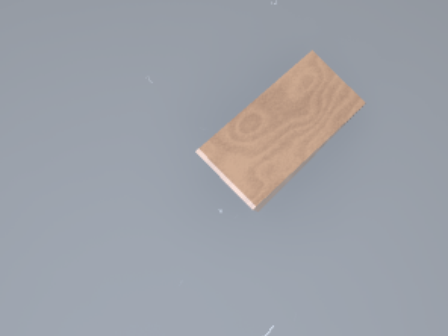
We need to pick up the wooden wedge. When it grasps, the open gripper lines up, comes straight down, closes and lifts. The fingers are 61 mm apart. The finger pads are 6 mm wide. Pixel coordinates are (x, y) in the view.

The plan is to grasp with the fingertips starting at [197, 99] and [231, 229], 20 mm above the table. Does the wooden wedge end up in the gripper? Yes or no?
No
